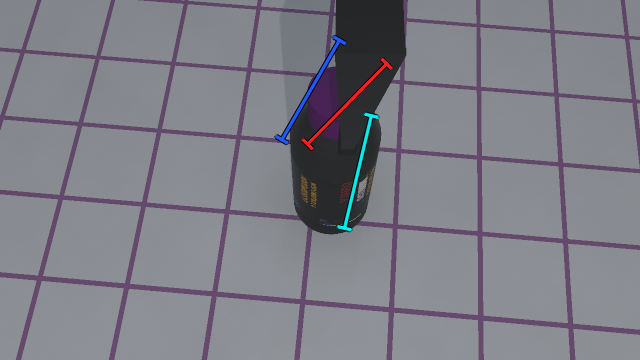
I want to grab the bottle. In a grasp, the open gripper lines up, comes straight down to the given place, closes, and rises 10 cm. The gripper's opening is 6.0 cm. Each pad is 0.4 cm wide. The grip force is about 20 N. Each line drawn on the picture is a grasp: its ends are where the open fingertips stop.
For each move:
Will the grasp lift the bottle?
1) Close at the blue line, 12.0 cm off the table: No.
